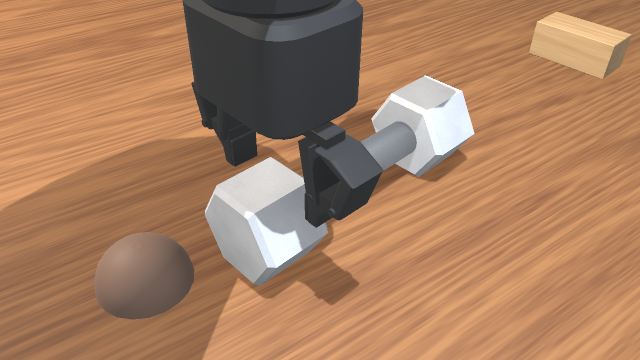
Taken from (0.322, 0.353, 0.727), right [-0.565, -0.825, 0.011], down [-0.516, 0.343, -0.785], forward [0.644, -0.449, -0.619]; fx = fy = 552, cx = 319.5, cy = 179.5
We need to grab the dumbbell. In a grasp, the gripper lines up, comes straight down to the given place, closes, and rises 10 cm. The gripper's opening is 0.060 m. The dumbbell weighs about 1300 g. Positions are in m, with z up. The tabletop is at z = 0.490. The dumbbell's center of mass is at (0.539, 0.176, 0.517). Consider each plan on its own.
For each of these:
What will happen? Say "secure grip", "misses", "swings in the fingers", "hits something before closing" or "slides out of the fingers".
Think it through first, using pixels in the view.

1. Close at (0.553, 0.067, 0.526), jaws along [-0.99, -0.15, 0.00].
Open fingertips: (428, 83) and (497, 114)
Their height above the table: 0.036 m
Way in: clear.
Between the pads: nothing. They close 0.008 m to the side of it.
Answer: misses

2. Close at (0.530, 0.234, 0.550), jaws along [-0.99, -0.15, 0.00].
Open fingertips: (246, 139) and (318, 188)
Their height above the table: 0.060 m
Way in: clear.
Between the pads: nothing. They close 0.006 m short of it.
Answer: misses

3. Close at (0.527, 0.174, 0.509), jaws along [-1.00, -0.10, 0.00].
Open fingertips: (334, 163) and (400, 209)
Their height above the table: 0.019 m
Way in: clear.
The fingers overlap it by 0.020 m from their tips.
Width at the pads: 0.023 m
Once gripped, the pads press on it head-on.
Weight: about 1300 g
Center of mass: (352, 168), 0.001 m horizontally from the middle of where it's gripped
The pads can hold that.
Answer: secure grip
